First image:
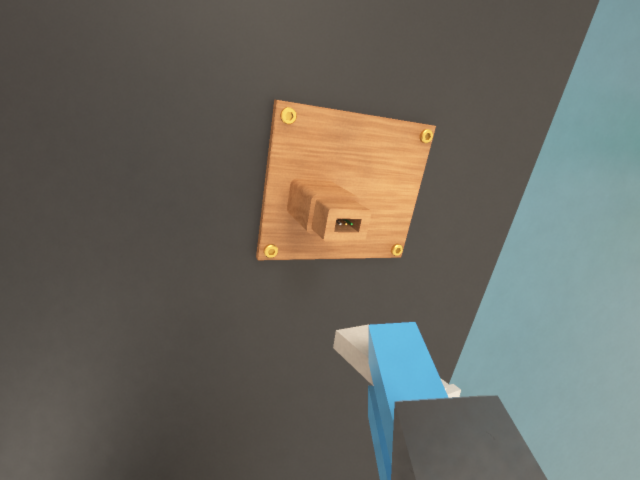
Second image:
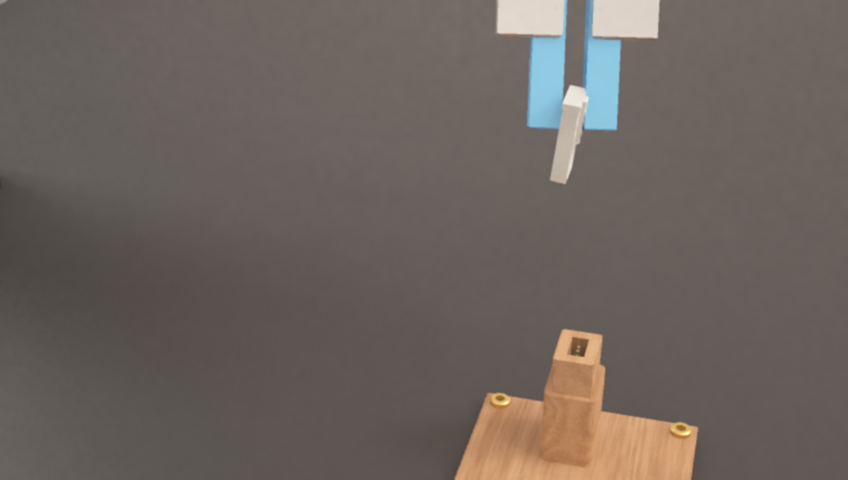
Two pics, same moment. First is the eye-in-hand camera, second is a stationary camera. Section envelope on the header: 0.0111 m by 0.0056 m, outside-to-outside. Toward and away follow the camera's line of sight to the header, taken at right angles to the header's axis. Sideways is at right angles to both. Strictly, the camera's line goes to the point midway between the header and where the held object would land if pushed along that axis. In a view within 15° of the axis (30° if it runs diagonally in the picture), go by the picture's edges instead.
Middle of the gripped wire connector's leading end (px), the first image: [350, 335]
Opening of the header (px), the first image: [347, 225]
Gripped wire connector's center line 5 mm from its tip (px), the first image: [362, 345]
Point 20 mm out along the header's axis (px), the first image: [375, 245]
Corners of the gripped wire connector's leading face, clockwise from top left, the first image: [335, 329], [367, 324], [364, 340], [332, 347]
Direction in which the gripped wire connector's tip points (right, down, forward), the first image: [-0.49, -0.27, 0.83]
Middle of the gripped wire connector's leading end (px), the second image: [560, 174]
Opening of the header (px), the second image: [578, 346]
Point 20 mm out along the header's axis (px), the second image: [582, 292]
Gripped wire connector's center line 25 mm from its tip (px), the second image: [573, 107]
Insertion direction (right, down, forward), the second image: [-0.02, 0.88, 0.47]
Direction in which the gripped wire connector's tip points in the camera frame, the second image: [-0.09, 0.80, 0.59]
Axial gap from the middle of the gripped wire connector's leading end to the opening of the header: 49.2 mm
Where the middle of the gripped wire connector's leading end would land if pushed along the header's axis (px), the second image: [550, 306]
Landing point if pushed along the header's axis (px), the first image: [289, 256]
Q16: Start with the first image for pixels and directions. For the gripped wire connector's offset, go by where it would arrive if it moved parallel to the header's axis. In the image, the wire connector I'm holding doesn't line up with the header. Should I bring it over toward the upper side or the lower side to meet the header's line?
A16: upper
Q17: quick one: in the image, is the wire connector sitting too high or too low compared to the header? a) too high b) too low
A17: b
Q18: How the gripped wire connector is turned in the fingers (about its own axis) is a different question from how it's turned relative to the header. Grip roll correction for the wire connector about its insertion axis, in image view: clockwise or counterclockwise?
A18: counterclockwise
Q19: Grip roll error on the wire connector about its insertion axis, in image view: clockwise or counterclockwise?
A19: clockwise
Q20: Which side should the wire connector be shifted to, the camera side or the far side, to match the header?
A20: The far side, 9.4 mm.
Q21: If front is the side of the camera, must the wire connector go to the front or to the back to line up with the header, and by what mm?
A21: To the back, 9.4 mm.
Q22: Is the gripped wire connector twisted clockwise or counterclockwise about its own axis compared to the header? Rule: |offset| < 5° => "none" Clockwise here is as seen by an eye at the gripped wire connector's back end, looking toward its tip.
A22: none
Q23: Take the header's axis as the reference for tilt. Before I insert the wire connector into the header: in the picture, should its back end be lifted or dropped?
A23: Dropped
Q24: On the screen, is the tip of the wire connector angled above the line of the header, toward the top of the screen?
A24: No
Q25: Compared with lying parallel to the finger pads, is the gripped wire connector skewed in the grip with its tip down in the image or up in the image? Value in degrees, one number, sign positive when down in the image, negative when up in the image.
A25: 4
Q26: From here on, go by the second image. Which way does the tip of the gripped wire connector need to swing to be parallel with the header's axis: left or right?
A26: Right
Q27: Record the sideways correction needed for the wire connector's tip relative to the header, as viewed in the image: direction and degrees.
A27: Right, 5°
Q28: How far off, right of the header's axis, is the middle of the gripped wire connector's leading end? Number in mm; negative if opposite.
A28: -10.0
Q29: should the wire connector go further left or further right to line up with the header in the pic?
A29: further right
